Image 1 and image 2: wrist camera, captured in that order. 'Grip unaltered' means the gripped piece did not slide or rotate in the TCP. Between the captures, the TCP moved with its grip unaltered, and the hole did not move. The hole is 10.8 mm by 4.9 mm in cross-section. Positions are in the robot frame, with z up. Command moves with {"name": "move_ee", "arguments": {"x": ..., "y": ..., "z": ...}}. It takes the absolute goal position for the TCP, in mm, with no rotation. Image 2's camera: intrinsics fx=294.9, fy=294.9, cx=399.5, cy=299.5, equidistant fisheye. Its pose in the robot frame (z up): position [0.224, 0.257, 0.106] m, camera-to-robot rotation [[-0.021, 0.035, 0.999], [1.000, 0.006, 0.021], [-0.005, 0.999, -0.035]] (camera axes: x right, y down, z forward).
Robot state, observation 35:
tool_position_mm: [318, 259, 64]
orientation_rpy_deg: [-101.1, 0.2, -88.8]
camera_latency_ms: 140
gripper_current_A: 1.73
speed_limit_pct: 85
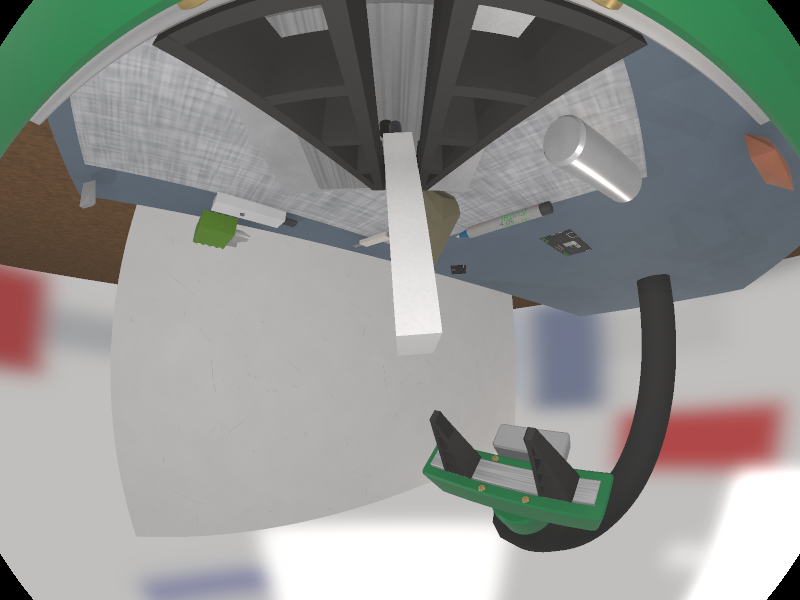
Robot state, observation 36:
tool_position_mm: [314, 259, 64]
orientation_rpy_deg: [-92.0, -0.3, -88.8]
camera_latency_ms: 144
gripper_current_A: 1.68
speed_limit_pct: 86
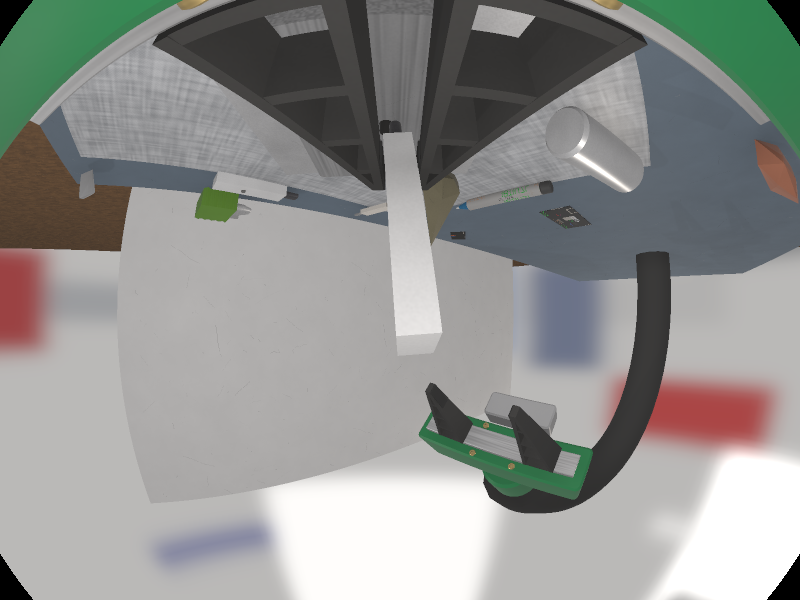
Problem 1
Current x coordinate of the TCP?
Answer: 314 mm
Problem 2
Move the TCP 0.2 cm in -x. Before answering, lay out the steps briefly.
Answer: Now at [314, 259, 64]
Move by [-2, 0, 0]
x: 314 - 2 = 312
y: 259 + 0 = 259
z: 64 + 0 = 64
Final answer: {"name": "move_ee", "arguments": {"x": 312, "y": 259, "z": 64}}
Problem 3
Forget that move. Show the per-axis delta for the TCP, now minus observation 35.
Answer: [-4, 0, 0]
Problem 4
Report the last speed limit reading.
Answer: 86%
